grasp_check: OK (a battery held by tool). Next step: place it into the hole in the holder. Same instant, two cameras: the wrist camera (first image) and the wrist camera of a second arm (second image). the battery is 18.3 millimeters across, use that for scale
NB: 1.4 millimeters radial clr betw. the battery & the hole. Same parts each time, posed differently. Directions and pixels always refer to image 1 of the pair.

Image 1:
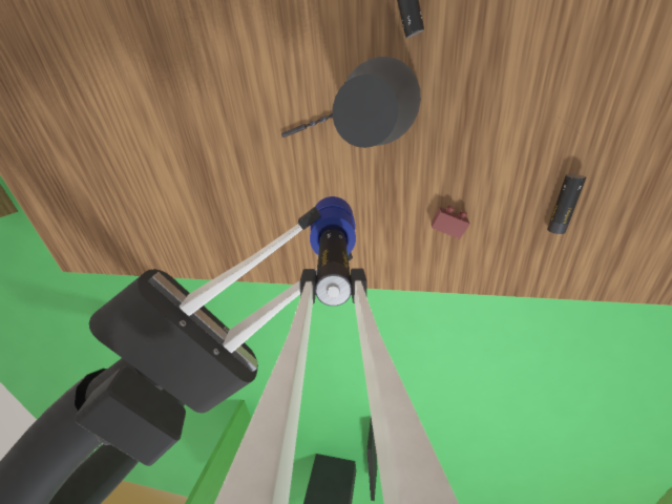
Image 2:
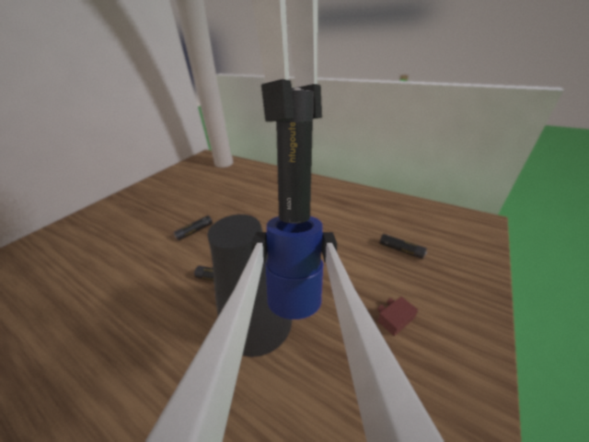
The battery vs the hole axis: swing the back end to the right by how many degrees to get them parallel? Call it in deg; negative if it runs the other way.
0.0
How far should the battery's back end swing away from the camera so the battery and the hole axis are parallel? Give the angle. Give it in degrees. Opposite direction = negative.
0.0
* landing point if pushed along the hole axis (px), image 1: (332, 239)
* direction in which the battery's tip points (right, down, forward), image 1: [-0.01, -0.40, 0.91]
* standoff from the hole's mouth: 4 mm

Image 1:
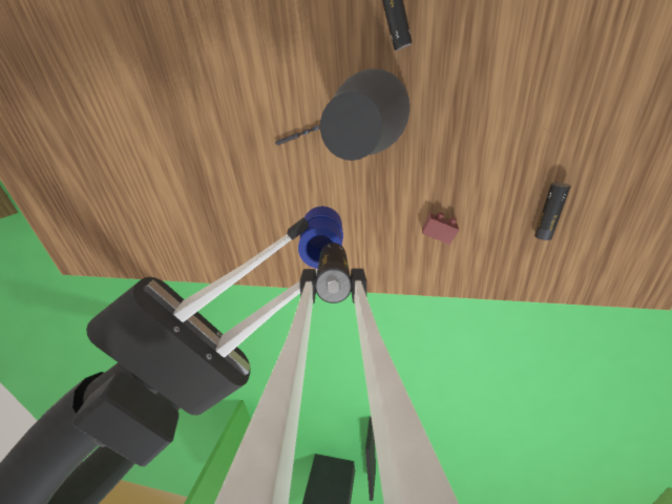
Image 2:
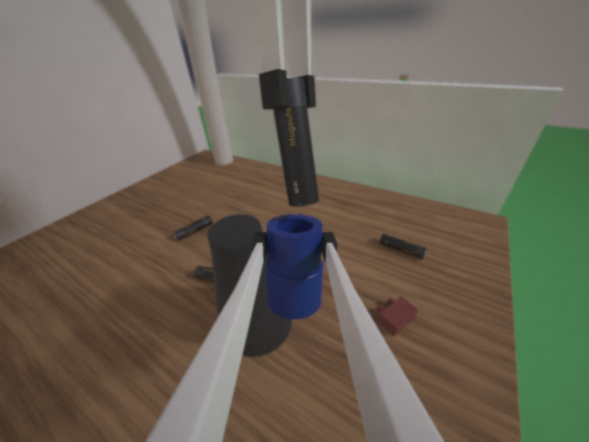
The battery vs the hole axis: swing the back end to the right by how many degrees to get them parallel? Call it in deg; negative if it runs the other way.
0.7
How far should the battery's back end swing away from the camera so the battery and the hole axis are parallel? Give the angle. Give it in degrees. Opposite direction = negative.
10.9
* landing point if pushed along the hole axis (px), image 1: (333, 249)
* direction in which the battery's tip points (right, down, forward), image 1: [-0.01, -0.22, 0.97]
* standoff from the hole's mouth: 11 mm

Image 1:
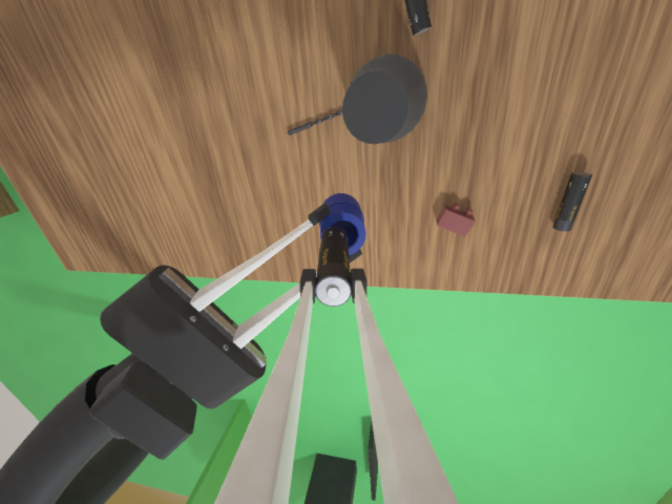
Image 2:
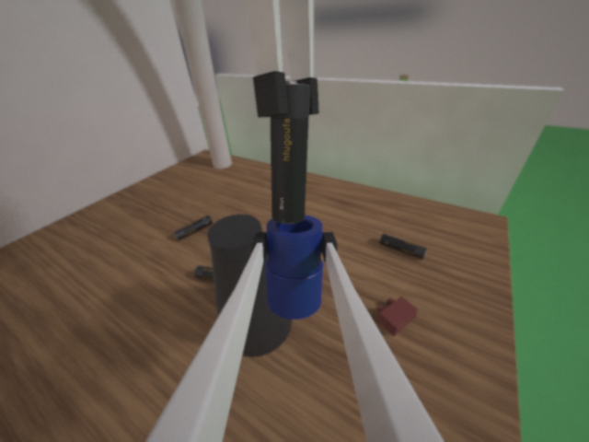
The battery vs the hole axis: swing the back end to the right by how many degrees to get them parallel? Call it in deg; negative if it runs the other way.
1.2
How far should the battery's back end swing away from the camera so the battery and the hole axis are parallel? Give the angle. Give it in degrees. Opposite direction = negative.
-2.2
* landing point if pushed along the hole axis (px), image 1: (334, 235)
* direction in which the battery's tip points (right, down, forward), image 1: [0.00, -0.44, 0.90]
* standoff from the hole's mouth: 6 mm

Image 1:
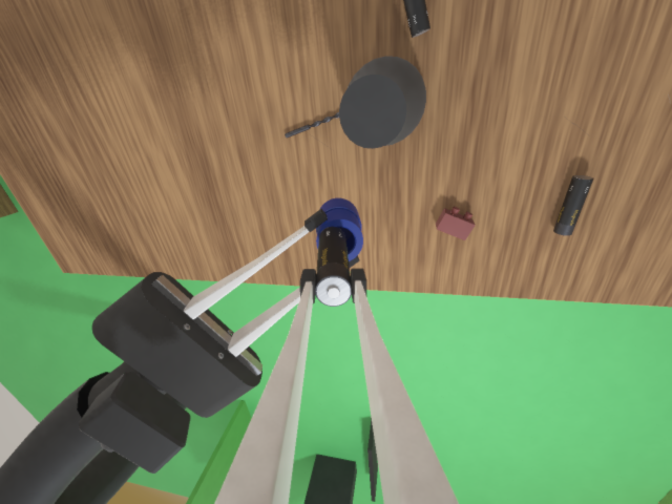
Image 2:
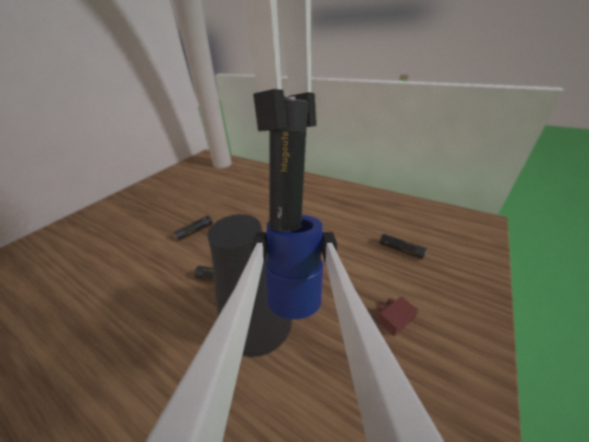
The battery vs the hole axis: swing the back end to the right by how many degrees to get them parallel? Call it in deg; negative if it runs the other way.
-0.3
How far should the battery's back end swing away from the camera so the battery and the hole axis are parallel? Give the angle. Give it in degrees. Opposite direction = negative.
-2.5
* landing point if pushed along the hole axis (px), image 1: (332, 238)
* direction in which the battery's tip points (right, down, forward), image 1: [-0.02, -0.44, 0.90]
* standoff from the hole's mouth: 1 mm

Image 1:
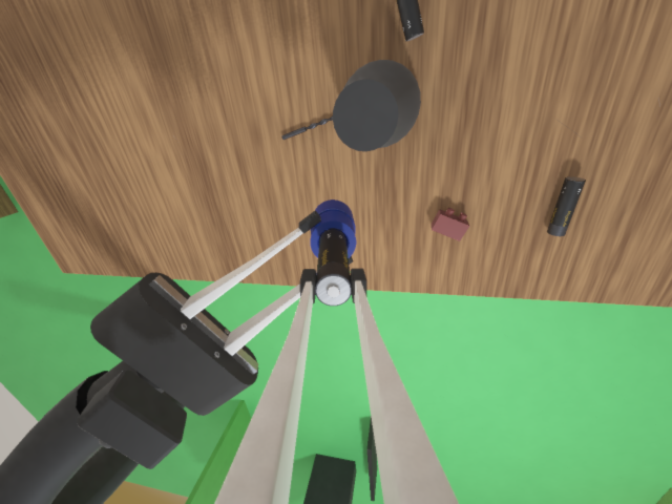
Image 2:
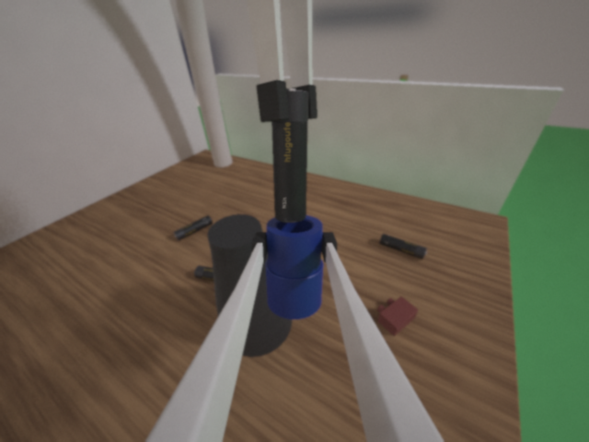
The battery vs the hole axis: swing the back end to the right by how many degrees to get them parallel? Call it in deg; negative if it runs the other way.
0.0
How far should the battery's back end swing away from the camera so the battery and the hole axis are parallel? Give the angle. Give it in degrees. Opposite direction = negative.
0.0
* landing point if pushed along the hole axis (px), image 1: (332, 239)
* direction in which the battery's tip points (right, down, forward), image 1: [-0.01, -0.40, 0.91]
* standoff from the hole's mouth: 4 mm
